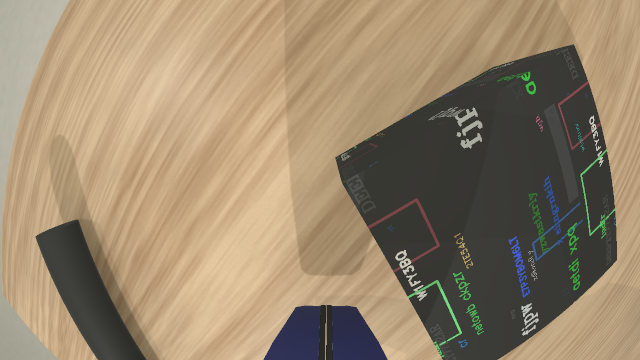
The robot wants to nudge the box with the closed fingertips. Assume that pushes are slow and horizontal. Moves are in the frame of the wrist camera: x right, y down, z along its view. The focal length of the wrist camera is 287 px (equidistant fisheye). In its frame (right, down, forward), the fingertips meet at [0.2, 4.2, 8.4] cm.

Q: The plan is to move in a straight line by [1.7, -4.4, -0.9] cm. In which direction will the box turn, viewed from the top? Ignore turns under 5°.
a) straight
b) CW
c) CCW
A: b

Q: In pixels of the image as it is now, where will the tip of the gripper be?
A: [390, 172]

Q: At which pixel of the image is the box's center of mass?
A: [493, 212]

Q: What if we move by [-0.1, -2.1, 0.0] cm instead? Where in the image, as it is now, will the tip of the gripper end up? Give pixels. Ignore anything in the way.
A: [324, 250]

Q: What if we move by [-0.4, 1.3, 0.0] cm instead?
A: [314, 345]
